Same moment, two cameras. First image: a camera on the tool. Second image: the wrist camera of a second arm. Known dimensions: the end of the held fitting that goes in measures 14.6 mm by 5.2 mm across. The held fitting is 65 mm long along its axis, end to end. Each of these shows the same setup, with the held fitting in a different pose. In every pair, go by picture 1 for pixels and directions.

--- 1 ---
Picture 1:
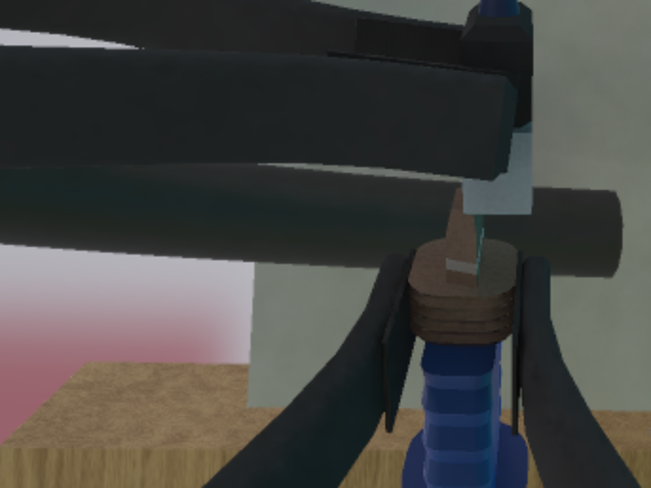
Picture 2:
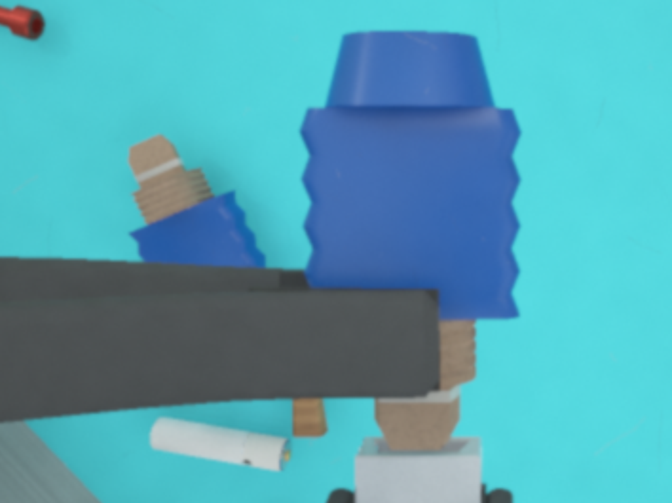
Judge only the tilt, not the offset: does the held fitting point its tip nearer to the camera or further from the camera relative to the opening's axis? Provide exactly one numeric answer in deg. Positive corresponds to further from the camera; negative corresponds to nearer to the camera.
0
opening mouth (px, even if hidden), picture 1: [499, 187]

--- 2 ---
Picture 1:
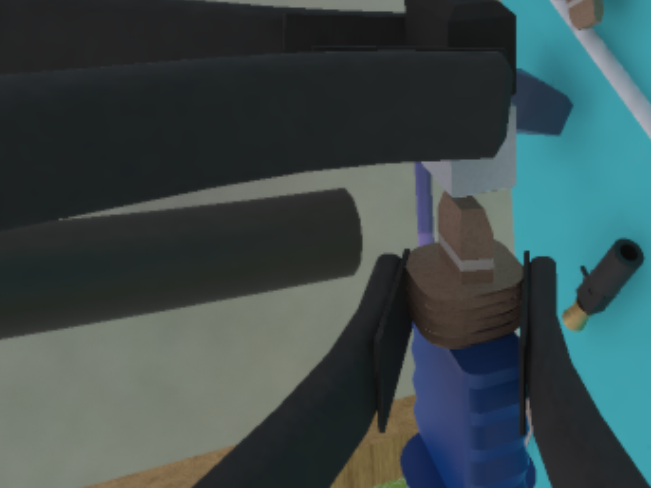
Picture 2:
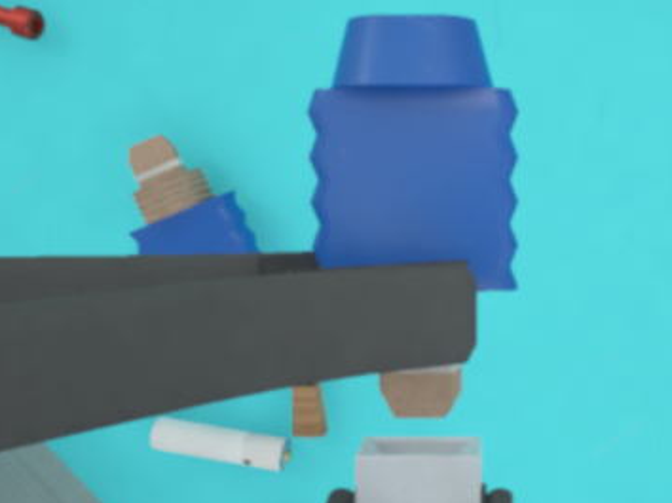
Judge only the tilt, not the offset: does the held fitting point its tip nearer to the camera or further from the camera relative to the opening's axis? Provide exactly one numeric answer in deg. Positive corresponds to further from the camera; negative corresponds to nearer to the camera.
0
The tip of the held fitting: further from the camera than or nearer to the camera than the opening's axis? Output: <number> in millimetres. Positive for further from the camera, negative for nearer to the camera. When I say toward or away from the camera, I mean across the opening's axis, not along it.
0.1
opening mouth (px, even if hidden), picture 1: [460, 169]

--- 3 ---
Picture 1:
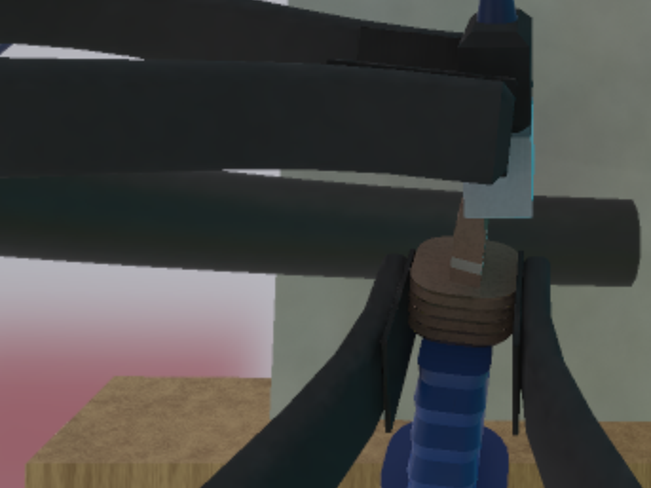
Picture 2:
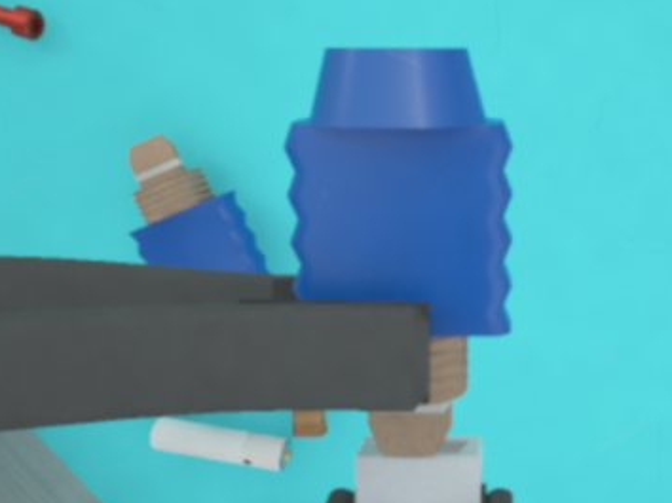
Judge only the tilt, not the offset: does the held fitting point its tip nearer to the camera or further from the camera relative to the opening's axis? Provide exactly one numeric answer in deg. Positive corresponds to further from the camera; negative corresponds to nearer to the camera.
-1
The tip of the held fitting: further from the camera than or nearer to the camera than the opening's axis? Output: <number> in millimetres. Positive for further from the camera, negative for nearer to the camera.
-1.0
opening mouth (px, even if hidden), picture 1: [501, 192]

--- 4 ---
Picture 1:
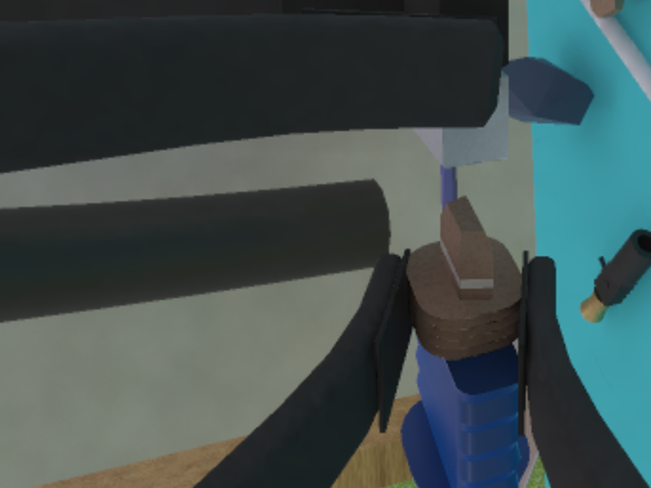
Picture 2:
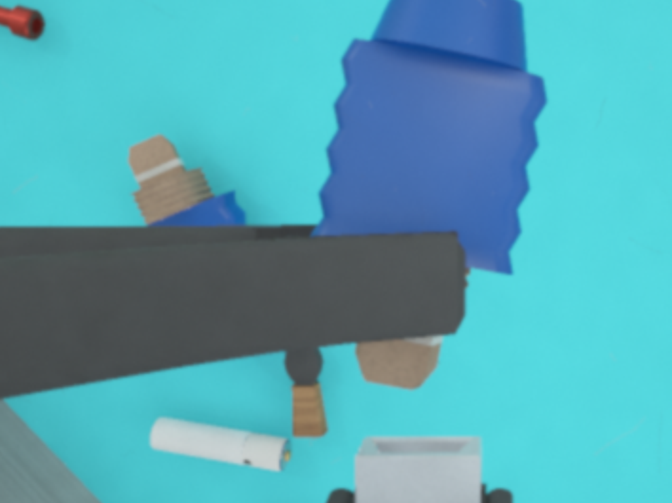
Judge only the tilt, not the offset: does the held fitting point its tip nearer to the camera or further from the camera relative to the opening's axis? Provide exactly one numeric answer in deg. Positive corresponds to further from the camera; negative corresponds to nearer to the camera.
-11
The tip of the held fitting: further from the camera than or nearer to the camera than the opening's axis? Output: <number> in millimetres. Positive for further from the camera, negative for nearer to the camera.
-4.8
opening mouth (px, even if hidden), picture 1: [456, 141]

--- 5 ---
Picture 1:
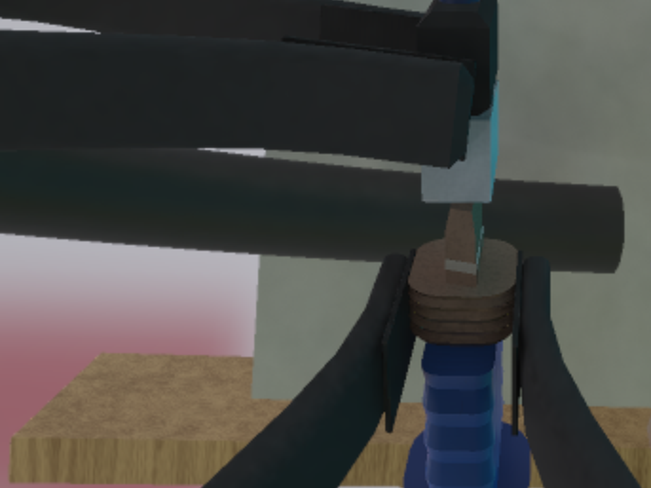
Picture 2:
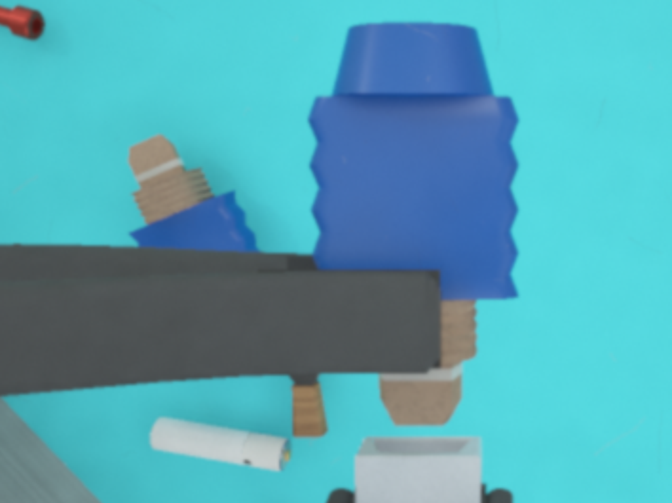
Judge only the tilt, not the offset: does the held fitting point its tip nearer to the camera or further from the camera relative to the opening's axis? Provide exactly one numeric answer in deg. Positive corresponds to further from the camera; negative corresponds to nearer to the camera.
0
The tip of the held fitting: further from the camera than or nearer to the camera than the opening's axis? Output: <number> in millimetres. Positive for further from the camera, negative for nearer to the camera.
0.0
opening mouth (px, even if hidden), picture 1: [463, 176]

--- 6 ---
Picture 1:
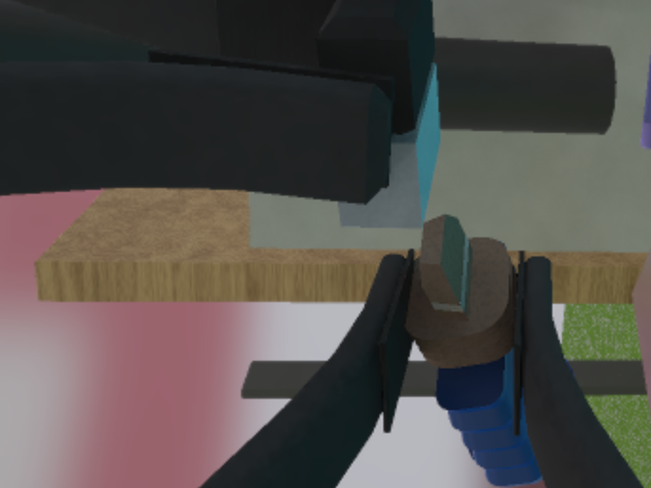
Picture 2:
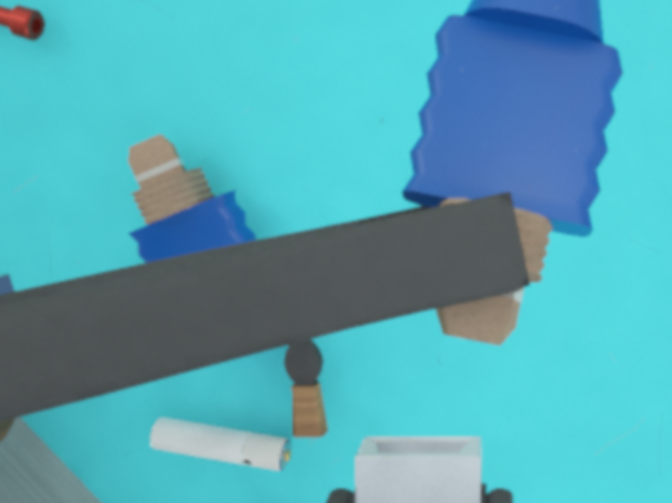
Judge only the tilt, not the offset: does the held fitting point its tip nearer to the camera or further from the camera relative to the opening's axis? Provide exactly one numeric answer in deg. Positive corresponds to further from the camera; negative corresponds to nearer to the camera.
-9
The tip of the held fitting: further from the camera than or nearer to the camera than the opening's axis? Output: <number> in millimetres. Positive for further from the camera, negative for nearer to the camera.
8.2
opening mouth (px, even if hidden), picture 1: [394, 182]
